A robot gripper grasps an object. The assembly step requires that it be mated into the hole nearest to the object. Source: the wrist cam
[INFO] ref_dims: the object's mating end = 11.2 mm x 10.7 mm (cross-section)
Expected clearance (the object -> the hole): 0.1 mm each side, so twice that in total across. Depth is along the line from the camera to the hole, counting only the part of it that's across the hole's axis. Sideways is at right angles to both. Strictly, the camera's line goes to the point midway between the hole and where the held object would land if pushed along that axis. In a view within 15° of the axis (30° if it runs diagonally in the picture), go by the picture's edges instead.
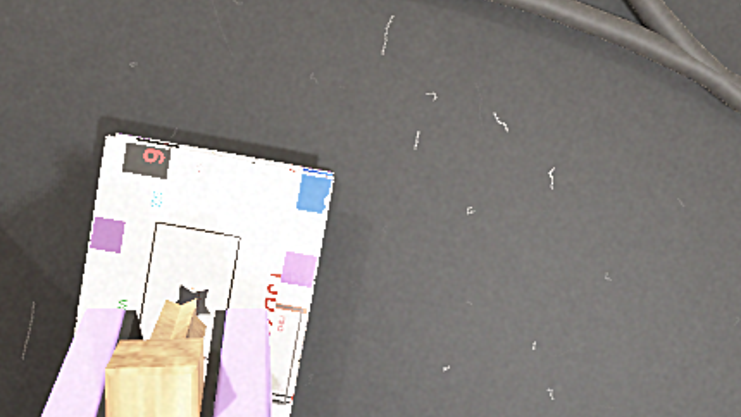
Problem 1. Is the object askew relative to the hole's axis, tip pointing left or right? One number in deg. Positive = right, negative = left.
-5

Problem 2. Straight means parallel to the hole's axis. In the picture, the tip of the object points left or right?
left

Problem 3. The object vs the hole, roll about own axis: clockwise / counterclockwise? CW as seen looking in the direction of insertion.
counterclockwise

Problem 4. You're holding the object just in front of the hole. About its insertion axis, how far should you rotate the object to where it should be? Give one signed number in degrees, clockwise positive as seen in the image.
+10°

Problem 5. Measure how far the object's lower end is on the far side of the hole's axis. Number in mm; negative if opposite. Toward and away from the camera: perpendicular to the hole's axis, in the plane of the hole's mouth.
-0.7

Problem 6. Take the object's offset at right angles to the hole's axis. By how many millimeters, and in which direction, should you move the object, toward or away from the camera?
0.7 mm away from the camera

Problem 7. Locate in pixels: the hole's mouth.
(191, 305)

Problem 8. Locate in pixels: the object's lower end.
(181, 319)

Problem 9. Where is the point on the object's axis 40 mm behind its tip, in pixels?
(155, 401)

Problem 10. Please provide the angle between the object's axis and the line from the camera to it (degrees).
21°

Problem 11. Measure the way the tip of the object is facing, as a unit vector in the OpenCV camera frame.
[-0.09, -0.09, 0.99]

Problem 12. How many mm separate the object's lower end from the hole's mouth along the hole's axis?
12.0 mm

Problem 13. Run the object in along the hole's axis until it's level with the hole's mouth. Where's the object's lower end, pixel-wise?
(191, 302)
